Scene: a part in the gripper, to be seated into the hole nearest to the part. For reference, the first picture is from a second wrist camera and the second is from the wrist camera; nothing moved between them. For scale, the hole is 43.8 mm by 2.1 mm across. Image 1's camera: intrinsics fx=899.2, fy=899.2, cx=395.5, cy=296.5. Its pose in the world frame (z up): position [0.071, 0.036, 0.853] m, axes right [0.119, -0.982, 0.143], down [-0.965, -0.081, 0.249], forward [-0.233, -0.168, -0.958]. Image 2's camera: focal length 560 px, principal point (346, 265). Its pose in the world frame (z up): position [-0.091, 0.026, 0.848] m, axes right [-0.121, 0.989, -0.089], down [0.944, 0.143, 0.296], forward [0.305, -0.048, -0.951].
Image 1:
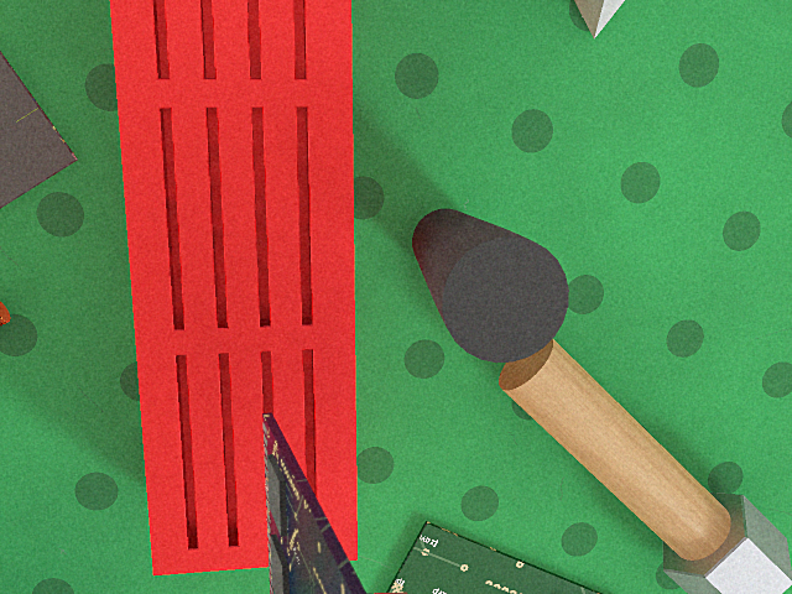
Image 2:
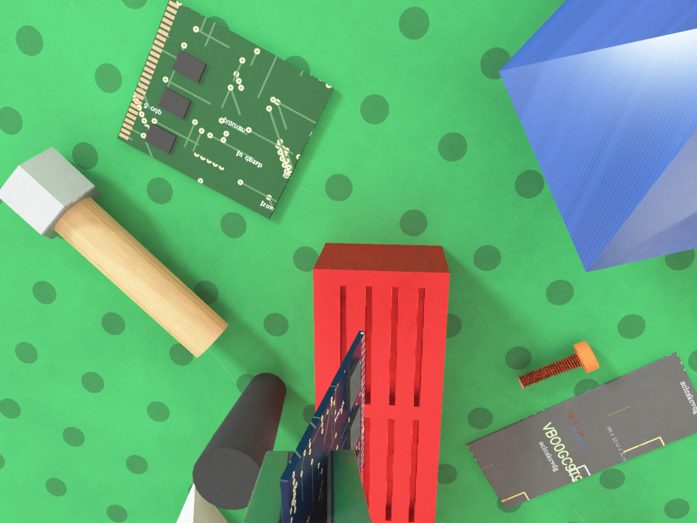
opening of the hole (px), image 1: (269, 450)
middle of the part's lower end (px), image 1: (271, 529)
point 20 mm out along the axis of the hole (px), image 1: (270, 493)
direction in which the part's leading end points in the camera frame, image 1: [-0.30, -0.21, 0.93]
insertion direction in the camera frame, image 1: [-0.14, -0.25, 0.96]
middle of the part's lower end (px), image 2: (361, 400)
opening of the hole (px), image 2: (368, 347)
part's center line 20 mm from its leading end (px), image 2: (343, 443)
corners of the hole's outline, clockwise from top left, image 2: (365, 286), (372, 287), (370, 404), (364, 404)
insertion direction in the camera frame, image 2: [0.09, -0.30, 0.95]
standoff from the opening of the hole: 34 mm
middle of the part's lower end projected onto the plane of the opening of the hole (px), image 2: (368, 347)
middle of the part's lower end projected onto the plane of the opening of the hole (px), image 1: (269, 450)

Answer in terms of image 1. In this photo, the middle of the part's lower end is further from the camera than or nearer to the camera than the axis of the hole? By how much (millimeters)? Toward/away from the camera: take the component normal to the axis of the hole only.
0 mm

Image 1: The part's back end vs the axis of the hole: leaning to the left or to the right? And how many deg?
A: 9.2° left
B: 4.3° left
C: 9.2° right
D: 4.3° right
C

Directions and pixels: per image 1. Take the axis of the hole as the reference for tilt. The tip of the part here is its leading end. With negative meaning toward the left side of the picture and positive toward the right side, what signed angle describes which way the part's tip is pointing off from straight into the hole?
-9.2°

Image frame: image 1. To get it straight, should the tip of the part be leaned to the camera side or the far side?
Lean it 2.1° to the camera side.
